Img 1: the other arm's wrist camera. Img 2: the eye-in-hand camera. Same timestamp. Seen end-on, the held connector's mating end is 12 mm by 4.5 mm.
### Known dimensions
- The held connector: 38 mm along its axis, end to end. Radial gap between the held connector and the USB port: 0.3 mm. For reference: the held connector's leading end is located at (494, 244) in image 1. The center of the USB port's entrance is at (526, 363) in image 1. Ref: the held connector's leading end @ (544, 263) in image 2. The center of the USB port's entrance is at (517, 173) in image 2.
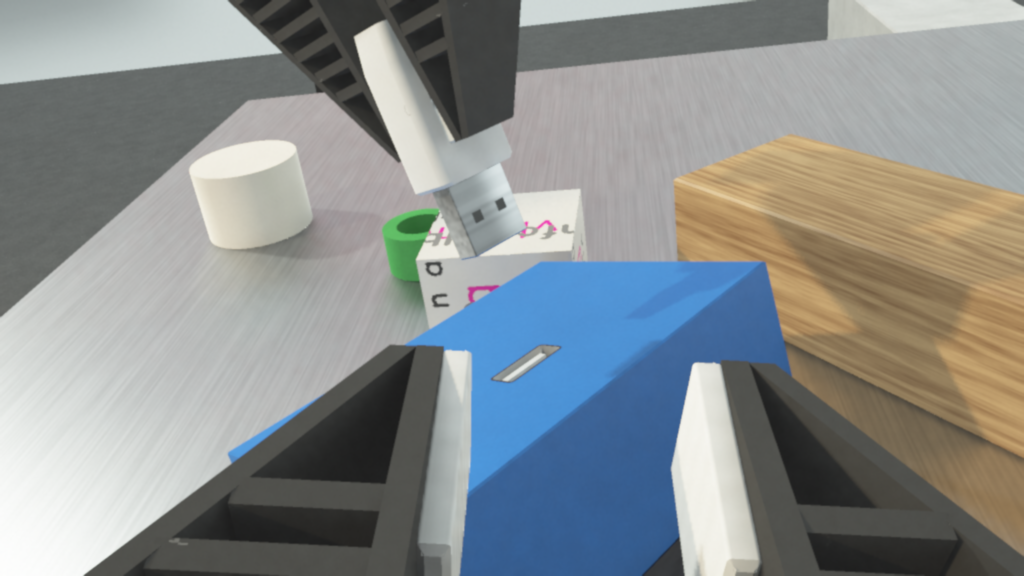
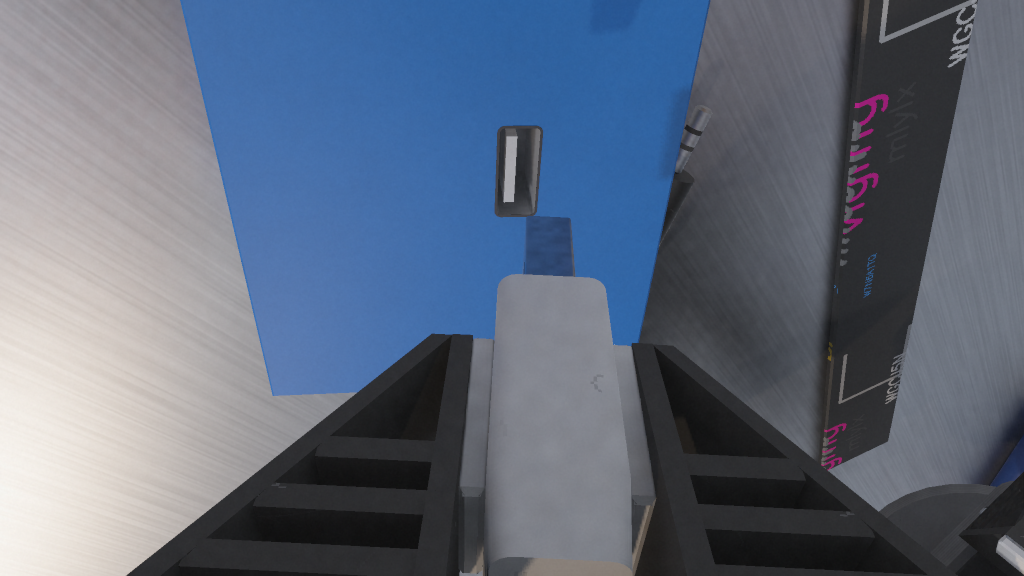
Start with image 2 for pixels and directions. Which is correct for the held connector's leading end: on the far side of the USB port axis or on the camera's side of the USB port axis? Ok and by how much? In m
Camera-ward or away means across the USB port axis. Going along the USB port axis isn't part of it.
Camera's side, 0.0009 m
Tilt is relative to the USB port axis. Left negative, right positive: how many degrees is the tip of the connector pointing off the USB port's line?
7°
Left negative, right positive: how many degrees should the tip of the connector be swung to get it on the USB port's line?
-7°
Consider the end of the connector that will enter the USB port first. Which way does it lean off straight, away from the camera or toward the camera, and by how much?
Away from the camera, 2°
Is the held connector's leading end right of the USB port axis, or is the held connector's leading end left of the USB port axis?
Right
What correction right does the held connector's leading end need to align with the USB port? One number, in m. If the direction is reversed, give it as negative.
-0.0006
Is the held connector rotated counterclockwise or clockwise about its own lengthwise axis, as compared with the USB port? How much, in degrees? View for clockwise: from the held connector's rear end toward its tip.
0°
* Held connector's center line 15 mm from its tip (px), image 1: (458, 158)
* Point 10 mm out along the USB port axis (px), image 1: (509, 309)
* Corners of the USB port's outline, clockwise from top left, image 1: (491, 379), (540, 345), (561, 347), (511, 382)
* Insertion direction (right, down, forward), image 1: [0.29, 0.91, 0.30]
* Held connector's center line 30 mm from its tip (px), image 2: (550, 509)
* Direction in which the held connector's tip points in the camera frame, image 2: [0.03, -0.62, 0.79]
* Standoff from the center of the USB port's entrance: 0.0214 m
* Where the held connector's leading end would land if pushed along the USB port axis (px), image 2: (521, 165)
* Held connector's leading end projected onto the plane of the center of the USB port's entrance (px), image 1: (532, 360)
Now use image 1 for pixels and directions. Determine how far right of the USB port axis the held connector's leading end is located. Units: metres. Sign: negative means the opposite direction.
0.0010
